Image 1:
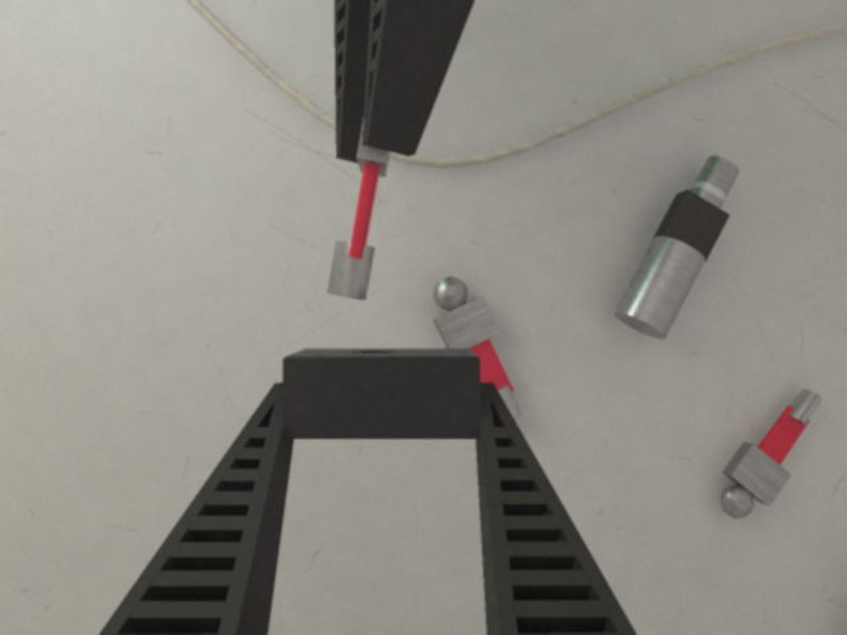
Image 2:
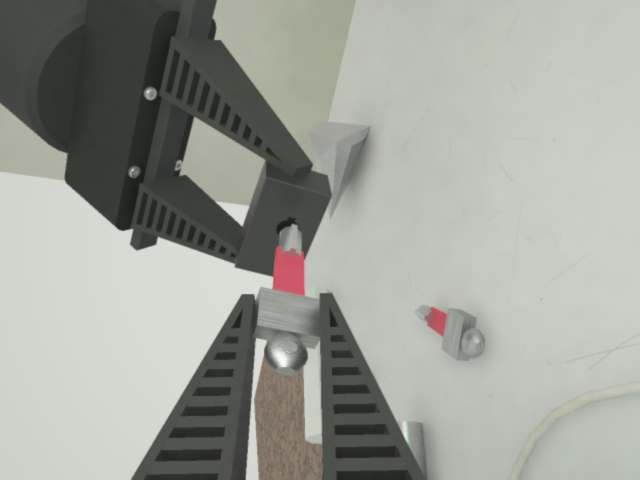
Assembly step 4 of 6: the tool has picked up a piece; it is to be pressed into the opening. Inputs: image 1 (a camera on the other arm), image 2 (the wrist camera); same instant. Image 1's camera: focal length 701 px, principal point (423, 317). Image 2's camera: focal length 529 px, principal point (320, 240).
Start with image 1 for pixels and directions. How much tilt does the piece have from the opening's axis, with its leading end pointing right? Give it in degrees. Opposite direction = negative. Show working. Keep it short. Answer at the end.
Leading end at (349, 297)
20 mm back along its center line: (365, 203)
If it were straight, that would be at (349, 201)
The difference has a component of 17.0 px right
At about 4.82 px/mm, that's 17.0 / 4.82 = 3.5 mm
Its rear end leans asin(3.5 / 20) = 10° that way, so its leading end points left
=> -10

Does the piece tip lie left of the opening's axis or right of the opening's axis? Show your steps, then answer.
Leading end at (349, 297), opening at (376, 351)
Gap along the axis ≈ 11.5 mm
Pushed straight in, it lands at (349, 352)
Its miss has a component of 26.6 px left
Scale that way ≈ 4.77 px/mm
Offset = 26.6 / 4.77 = 5.6 mm
=> Left

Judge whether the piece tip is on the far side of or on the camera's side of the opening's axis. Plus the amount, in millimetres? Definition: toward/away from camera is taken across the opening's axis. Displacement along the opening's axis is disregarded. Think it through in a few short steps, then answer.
Image 1: leading end at (349, 297), opening at (376, 351)
Image 2: leading end at (290, 234), opening at (287, 230)
Let g be the gap along the axis, d the offset away from image 1's camera, and s the offset to the right in image 1
s ≈ -5.6 mm
In image 1 it looks 11.4 mm out along the axis: 1.0 g + 0.07 d = 11.4
In image 2 it looks 0.8 mm across the axis (right is positive): 0.96 d - 0.29 s = 0.8
Solving: g = 11.5 mm, d = -0.9 mm
=> 0.9 mm to the camera's side
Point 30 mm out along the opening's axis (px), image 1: (375, 209)
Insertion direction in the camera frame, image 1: [0.00, 1.00, 0.02]
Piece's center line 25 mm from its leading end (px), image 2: (288, 293)
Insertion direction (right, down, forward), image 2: [-0.08, -0.54, 0.83]
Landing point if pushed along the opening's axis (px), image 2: (289, 216)
